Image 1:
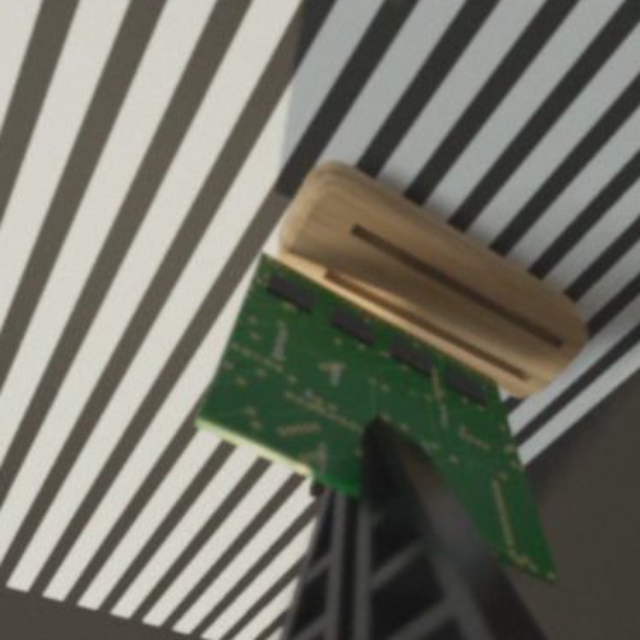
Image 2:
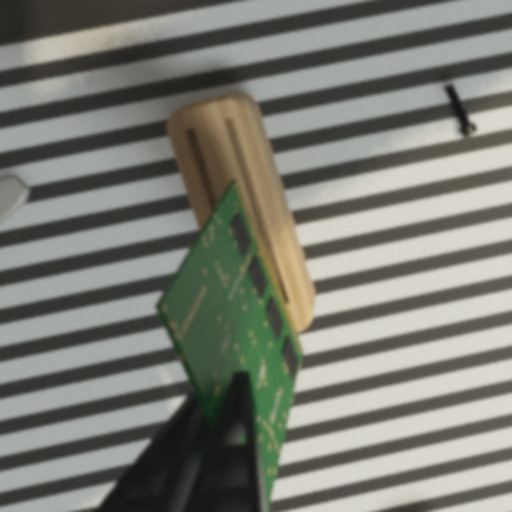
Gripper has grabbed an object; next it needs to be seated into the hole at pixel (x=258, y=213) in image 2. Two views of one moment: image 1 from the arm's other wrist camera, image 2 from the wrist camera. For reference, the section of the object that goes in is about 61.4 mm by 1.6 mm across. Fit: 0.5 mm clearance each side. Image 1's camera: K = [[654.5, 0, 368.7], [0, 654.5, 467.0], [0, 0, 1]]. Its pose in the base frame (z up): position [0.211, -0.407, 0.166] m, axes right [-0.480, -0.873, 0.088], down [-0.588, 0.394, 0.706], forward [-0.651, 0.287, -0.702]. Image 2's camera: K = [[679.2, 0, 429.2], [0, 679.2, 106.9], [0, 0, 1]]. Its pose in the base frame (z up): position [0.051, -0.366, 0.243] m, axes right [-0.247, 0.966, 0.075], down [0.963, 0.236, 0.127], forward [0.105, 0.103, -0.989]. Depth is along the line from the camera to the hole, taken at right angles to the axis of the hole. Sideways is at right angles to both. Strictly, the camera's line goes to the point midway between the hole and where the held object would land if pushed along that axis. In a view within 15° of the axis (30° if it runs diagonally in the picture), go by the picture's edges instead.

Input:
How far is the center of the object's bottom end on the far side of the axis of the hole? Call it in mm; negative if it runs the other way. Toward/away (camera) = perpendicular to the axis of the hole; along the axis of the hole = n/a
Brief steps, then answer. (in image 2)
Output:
Image 2: leading end at (269, 268), hole at (258, 213)
Image 1: leading end at (384, 321), hole at (435, 330)
Let g be the gap along the axis, d the offset away from image 2's camera, and s the offset to the right in image 2
s ≈ 10.9 mm
In image 2 it looks 12.4 mm out along the axis: 0.32 g + 0.94 d - 0.07 s = 12.4
In image 1 it looks -5.3 mm out along the axis: 0.57 g - 0.82 d - 0.03 s = -5.3
Solving: g = 7.7 mm, d = 11.4 mm
Answer: 11.4

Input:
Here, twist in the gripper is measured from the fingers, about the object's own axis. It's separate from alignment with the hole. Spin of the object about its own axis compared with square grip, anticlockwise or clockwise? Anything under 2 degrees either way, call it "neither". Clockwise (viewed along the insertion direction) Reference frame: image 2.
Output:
Anticlockwise

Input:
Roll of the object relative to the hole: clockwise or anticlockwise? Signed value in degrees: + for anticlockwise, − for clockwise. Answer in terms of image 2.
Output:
1

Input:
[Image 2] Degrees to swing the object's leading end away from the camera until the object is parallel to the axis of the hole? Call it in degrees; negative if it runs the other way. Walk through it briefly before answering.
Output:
If it were straight, the object would be seen about 22° from end-on
It's seen about 32° from end-on
Its rear end leans 32 - 22 = 10° further from the camera, so its leading end points nearer to the camera
Answer: 10
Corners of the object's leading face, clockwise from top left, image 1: (266, 252), (492, 377), (488, 382), (263, 259)
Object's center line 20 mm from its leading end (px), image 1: (386, 363)
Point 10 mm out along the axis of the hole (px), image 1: (442, 354)
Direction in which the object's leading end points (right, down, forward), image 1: [0.00, -0.60, 0.80]
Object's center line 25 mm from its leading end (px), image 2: (252, 315)
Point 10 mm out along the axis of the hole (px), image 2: (252, 222)
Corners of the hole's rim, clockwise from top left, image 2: (224, 120), (232, 117), (289, 302), (282, 304)
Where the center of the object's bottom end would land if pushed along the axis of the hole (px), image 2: (273, 259)
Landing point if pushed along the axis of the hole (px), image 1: (381, 303)
